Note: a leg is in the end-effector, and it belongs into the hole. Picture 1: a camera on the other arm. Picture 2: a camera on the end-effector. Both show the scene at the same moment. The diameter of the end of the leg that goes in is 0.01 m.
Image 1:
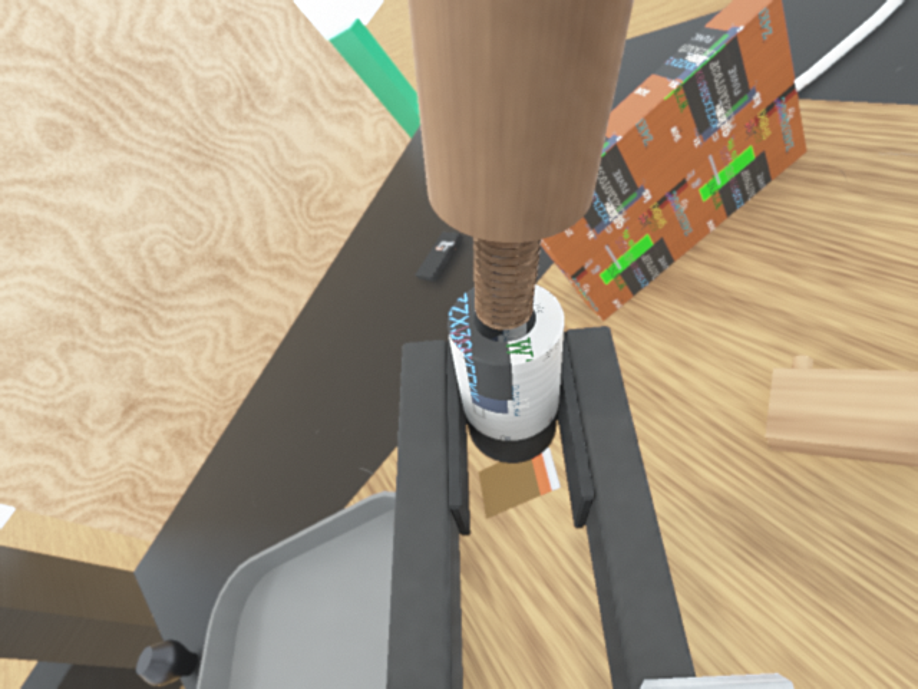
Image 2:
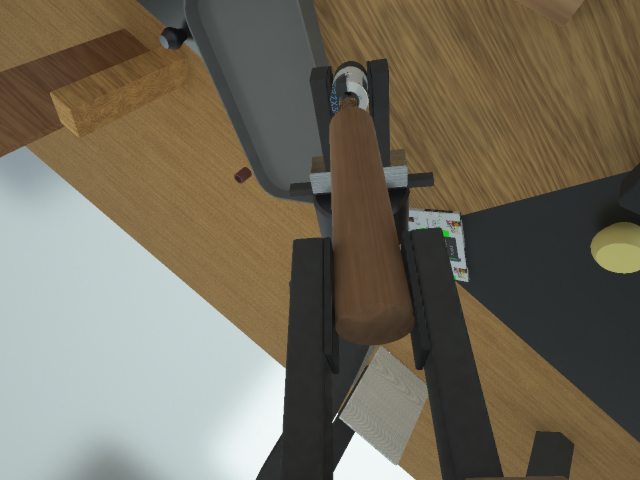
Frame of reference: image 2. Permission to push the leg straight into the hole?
No. Tilt the leg's back end 5° left and 3° closer to the camera, pivoting on its leading end. Shift the leg 0.9 mm closer to the camera. Then guide it straight in.
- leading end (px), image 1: (503, 308)
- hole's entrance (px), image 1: (504, 318)
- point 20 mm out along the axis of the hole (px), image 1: (498, 222)
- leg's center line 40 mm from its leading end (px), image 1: (516, 53)
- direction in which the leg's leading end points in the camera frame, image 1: [0.02, 0.59, 0.81]
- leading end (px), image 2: (348, 106)
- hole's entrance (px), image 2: (349, 102)
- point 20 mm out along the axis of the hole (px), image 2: (347, 118)
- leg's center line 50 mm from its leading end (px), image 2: (355, 158)
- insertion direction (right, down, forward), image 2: [0.07, -0.69, 0.72]
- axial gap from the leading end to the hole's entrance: 3.4 mm
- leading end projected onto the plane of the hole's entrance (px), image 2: (349, 103)
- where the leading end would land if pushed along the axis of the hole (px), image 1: (504, 321)
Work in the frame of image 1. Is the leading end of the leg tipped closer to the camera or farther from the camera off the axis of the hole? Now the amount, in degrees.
farther, 3°
